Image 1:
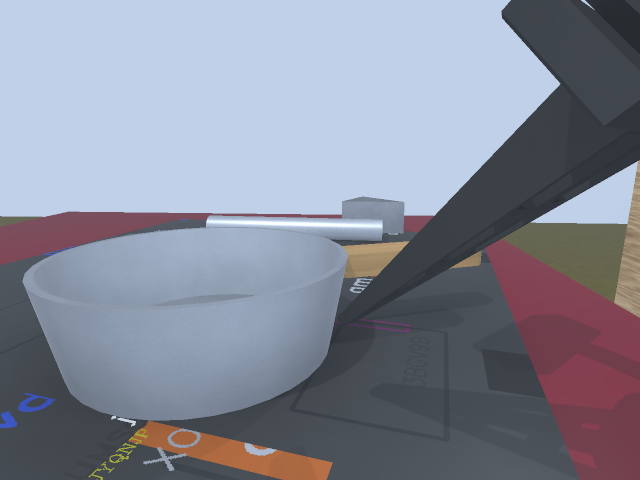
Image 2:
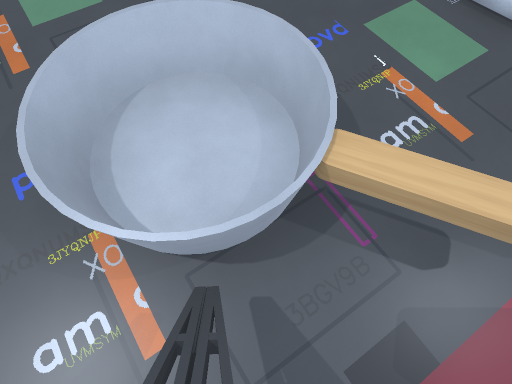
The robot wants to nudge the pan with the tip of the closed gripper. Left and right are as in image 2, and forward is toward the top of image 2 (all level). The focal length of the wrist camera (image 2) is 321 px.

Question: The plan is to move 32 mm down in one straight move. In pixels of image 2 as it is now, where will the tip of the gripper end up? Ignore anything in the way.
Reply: (216, 302)

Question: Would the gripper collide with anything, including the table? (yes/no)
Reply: no

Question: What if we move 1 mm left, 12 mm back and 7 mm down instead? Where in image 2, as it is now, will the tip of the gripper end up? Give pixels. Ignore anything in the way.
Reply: (204, 324)
